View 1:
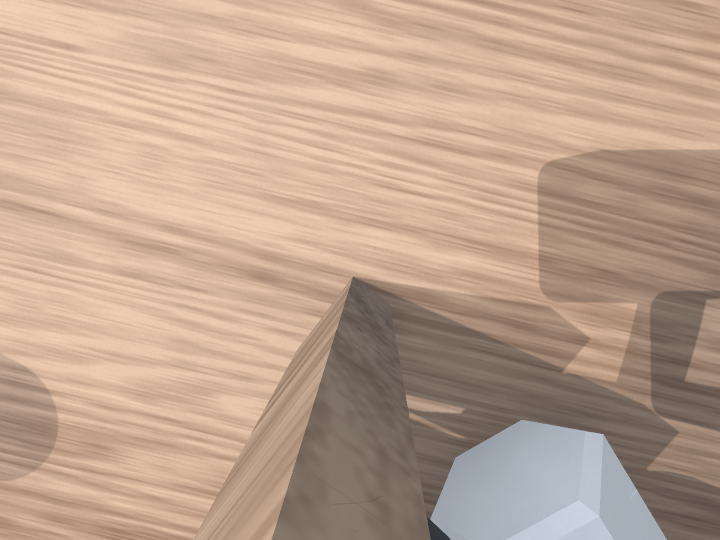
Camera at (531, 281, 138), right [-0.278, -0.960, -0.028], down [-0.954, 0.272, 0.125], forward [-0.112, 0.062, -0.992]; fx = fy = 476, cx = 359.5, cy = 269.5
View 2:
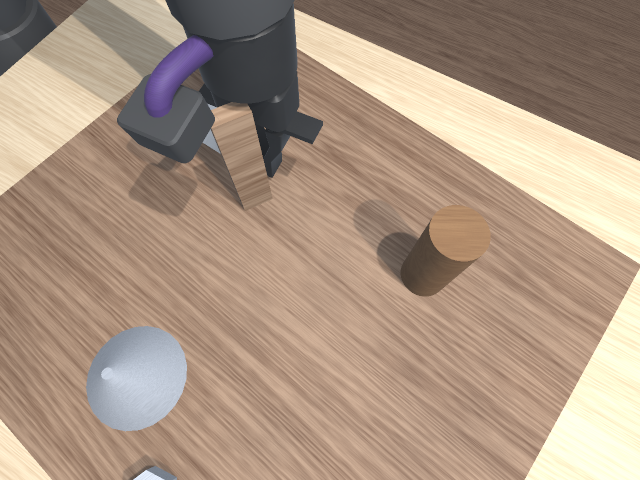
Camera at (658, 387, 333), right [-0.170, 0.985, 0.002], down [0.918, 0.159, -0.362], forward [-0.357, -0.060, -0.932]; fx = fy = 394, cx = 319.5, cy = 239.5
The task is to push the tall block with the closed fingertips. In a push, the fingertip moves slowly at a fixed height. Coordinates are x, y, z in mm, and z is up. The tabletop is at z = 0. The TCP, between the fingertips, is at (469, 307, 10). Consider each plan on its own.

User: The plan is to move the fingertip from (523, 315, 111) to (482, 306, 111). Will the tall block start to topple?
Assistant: Yes

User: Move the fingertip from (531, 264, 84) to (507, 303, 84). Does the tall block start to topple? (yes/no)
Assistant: yes
